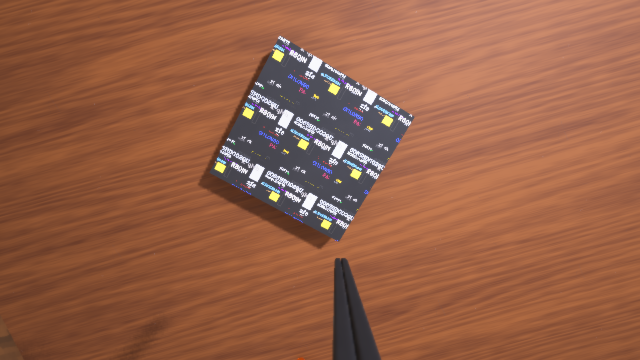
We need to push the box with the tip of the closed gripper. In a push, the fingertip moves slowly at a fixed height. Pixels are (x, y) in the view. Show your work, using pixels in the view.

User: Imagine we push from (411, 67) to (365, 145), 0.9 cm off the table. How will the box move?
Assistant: Center of mass: (311, 144)
Looking along the push, its line passes 4.5 cm left of the center of mass.
Pushing on the left turns it clockwise.
Answer: It slides, and turns clockwise by about 20° (seen from above).
